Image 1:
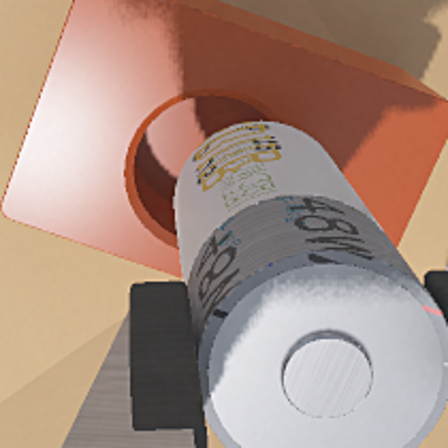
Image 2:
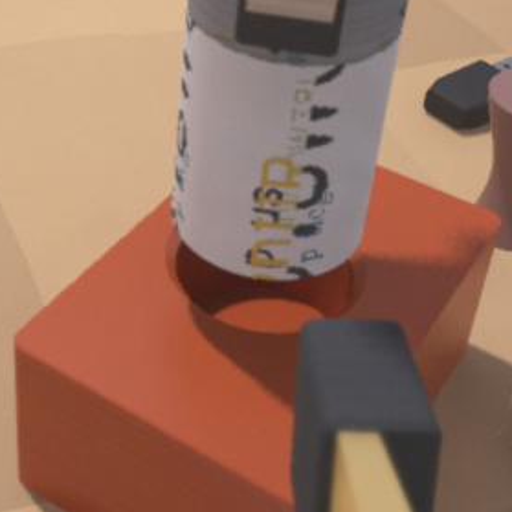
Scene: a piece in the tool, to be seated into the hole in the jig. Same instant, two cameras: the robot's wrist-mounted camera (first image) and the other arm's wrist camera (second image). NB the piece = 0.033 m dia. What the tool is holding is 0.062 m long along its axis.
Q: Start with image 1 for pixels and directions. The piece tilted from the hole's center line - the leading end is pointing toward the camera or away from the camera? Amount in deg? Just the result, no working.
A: 0.1° away

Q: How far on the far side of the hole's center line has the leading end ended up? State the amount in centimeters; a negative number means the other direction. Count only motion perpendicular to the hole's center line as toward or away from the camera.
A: 0.3

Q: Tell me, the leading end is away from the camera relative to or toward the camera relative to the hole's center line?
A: Away
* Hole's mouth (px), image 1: (211, 173)
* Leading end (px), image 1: (258, 201)
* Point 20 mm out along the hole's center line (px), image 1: (220, 207)
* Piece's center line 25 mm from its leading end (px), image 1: (278, 254)
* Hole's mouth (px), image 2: (265, 259)
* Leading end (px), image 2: (266, 215)
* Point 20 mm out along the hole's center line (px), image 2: (276, 174)
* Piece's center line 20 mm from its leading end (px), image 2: (279, 120)
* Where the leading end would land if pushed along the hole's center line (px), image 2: (257, 286)
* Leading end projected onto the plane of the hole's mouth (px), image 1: (247, 174)

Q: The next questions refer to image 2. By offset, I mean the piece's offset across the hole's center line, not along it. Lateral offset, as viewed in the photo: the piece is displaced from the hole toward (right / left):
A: Left

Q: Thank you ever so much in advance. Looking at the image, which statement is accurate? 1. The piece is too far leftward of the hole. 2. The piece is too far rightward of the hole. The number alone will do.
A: 1
